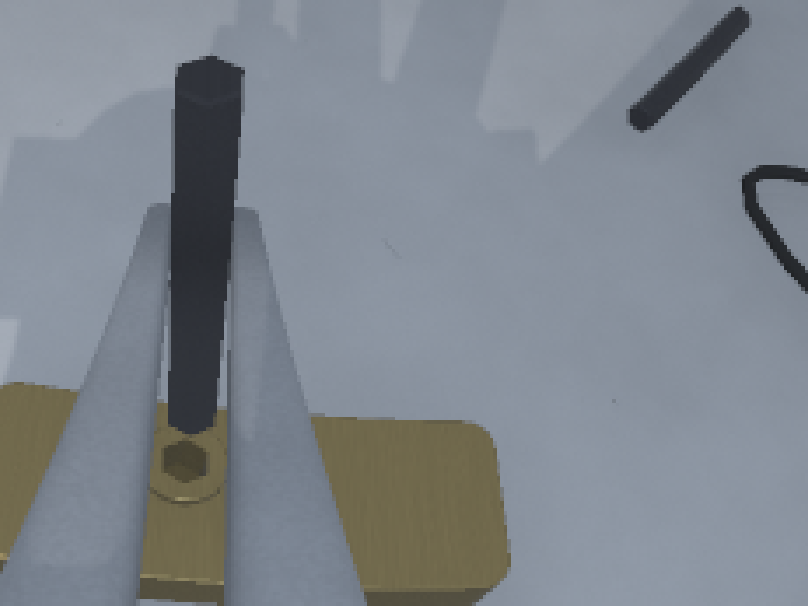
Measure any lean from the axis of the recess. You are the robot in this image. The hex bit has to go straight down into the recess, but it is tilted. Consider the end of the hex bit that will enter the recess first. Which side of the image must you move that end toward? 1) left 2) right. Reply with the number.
1

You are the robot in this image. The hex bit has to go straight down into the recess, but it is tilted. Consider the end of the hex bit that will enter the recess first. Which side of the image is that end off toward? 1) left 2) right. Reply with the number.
2

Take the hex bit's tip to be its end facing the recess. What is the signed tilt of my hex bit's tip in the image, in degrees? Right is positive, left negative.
7°

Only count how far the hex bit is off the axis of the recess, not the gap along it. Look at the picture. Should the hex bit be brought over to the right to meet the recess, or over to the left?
right

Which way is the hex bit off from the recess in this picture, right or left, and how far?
Left, 1.5 mm

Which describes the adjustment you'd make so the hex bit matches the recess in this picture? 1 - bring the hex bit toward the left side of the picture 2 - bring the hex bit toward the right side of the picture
2

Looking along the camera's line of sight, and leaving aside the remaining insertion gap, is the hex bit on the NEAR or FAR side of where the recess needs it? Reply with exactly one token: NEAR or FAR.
FAR
